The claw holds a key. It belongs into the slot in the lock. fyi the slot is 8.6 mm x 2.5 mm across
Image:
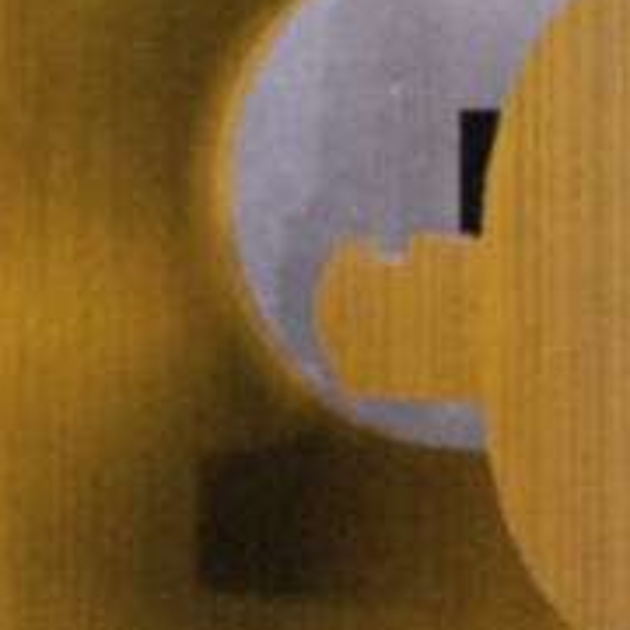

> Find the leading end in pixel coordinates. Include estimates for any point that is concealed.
(334, 311)
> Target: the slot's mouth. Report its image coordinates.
(479, 188)
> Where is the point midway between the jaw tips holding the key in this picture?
(625, 311)
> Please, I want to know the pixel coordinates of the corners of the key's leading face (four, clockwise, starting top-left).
(315, 287), (354, 287), (354, 335), (315, 335)
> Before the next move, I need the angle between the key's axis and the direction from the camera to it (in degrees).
24
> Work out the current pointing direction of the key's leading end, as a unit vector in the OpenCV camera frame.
[-0.16, 0.00, 0.99]
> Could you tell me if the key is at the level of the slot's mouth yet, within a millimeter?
No
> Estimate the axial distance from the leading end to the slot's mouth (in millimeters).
6.8
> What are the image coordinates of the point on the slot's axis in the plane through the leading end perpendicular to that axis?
(543, 183)
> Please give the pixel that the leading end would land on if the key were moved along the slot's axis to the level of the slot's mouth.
(279, 311)
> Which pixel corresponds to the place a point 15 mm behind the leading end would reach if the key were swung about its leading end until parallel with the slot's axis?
(478, 311)
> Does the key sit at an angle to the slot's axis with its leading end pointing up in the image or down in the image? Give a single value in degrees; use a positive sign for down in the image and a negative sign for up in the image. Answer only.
0
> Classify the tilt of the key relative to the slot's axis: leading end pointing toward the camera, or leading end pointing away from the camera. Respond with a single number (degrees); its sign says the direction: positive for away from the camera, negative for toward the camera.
0
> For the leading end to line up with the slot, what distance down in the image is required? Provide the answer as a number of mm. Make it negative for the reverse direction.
-6.0
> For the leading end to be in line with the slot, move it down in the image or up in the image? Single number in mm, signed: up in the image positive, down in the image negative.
+6.0
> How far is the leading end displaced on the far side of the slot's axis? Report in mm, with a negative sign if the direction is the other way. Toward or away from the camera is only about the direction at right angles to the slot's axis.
-11.5
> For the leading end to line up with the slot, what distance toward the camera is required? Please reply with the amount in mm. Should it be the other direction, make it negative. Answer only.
-11.5
